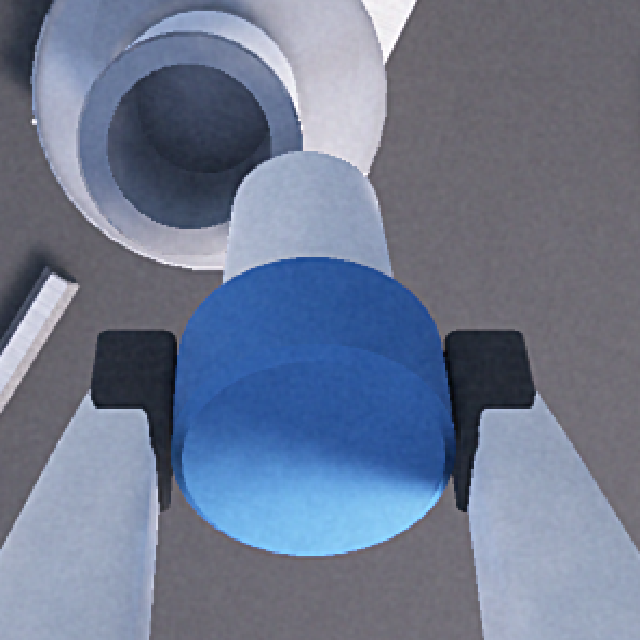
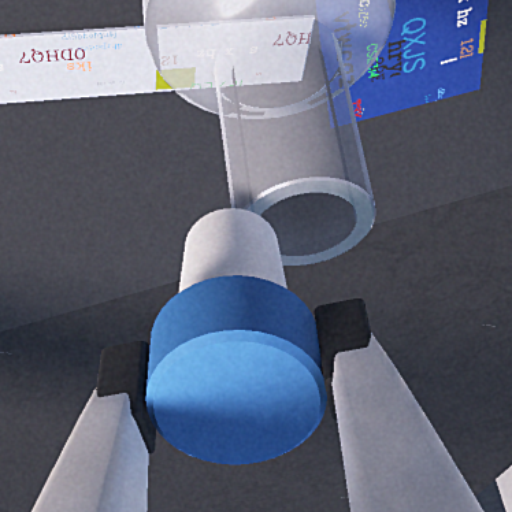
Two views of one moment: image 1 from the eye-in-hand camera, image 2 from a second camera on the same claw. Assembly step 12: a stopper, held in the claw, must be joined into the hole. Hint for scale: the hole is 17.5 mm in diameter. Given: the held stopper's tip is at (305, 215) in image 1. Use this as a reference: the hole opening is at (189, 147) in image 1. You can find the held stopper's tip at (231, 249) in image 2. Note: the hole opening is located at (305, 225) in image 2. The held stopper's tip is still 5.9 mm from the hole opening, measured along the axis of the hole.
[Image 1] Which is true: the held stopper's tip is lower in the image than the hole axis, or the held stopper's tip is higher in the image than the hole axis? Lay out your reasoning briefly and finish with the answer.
Tip at (305, 215), hole at (189, 147)
Gap along the axis ≈ 5.9 mm
Pushed straight in, it lands at (304, 204)
Its miss has a component of 56.7 px toward the bottom of the picture
Scale that way ≈ 9.36 px/mm
Offset = 56.7 / 9.36 = 6.1 mm
So: lower
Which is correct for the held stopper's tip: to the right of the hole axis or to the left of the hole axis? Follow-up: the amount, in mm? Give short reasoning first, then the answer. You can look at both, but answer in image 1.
Tip at (305, 215), hole at (189, 147)
Gap along the axis ≈ 5.9 mm
Pushed straight in, it lands at (304, 204)
Its miss has a component of 114.7 px right
Scale that way ≈ 9.38 px/mm
Offset = 114.7 / 9.38 = 12.2 mm
So: right, 12.2 mm
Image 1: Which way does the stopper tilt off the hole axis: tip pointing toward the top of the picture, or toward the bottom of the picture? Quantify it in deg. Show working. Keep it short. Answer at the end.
Tip at (305, 215)
30 mm back along its center line: (311, 402)
If it were straight, that would be at (312, 283)
The difference has a component of 125.8 px toward the bottom of the picture
At about 11.24 px/mm, that's 125.8 / 11.24 = 11.2 mm
Its rear end leans asin(11.2 / 30) = 22° that way, so its tip points toward the top of the picture
So: up, 22°
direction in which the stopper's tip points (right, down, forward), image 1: [0.00, -0.64, 0.77]
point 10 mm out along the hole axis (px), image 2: (314, 274)
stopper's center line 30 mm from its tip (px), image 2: (235, 367)
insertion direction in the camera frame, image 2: [-0.09, -0.87, 0.48]
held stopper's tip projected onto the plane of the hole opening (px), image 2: (228, 220)
